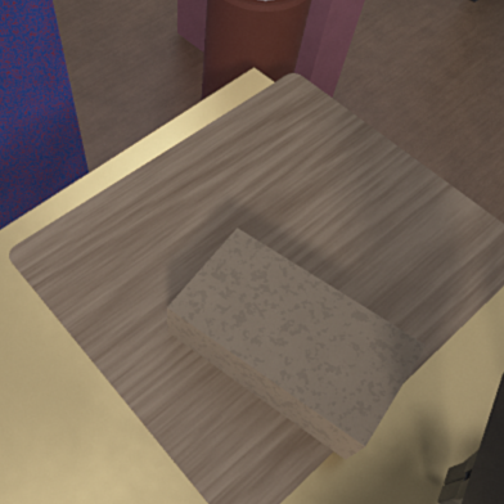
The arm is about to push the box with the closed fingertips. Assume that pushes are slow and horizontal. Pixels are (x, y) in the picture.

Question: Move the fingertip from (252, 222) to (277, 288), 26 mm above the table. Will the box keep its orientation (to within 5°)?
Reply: No
